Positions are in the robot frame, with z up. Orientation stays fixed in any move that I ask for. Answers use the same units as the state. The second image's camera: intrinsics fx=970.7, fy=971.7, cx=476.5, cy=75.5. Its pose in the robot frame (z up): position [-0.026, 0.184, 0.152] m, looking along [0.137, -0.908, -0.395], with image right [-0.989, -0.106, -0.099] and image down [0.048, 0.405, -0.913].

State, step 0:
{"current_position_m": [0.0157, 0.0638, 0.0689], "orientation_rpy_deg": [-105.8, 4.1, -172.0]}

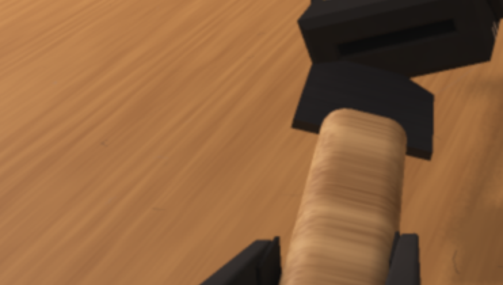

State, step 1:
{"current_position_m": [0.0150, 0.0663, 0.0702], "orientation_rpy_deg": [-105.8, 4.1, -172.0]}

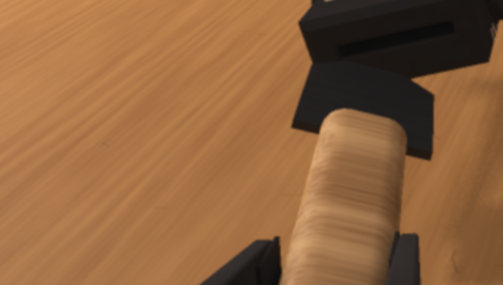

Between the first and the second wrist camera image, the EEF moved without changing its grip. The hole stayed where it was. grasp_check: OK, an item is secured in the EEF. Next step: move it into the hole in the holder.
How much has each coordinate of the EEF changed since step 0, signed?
[-0.0007, 0.0025, 0.0013]
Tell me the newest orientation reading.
[-105.8, 4.1, -172.0]
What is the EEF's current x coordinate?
0.0150
